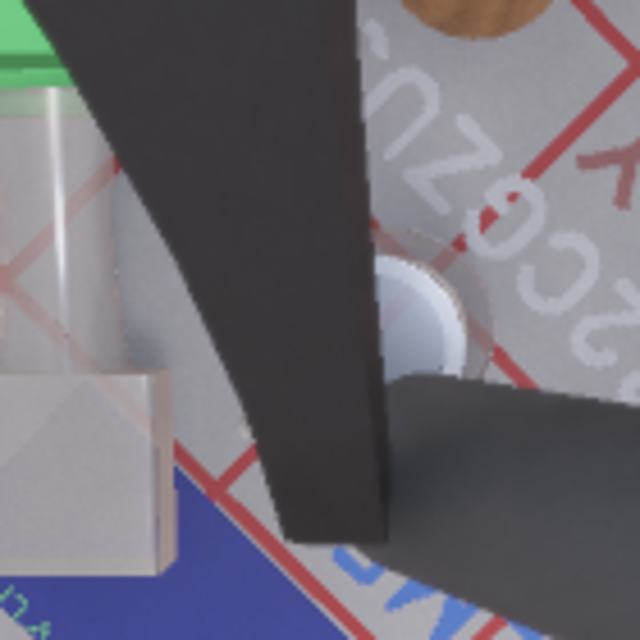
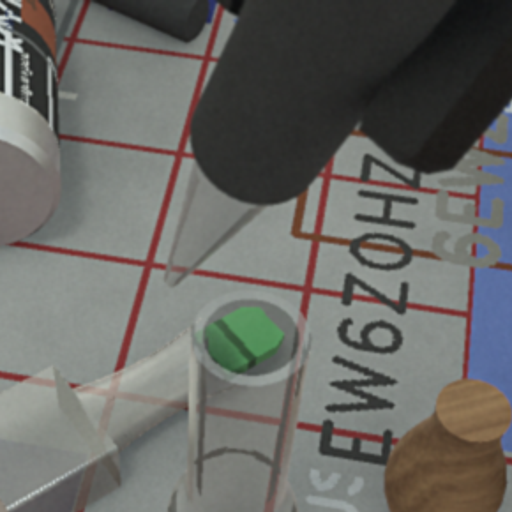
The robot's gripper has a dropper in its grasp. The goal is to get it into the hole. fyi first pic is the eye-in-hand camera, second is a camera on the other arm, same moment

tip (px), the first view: (250, 425)
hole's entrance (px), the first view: (371, 349)
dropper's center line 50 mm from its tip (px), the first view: (464, 486)
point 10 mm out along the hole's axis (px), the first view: (365, 353)
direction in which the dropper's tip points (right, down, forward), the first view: [-0.37, -0.15, 0.92]
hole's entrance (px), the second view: (251, 336)
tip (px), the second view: (171, 279)
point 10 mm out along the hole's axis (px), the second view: (255, 292)
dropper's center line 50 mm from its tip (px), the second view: (278, 107)
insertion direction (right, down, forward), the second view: [-0.01, 0.55, 0.84]
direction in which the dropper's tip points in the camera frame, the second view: [-0.22, 0.22, 0.95]
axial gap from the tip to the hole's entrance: 6.5 mm
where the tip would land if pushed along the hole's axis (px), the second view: (171, 307)
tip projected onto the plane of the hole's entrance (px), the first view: (258, 419)

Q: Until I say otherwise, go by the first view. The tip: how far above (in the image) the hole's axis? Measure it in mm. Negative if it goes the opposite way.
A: -6.7

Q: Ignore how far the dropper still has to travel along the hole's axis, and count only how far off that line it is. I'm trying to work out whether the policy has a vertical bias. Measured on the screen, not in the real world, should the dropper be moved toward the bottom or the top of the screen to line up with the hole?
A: Top

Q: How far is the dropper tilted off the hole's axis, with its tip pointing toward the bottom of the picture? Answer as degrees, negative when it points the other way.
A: -1

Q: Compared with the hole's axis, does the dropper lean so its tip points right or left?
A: left

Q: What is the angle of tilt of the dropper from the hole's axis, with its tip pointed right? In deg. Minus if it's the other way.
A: -23
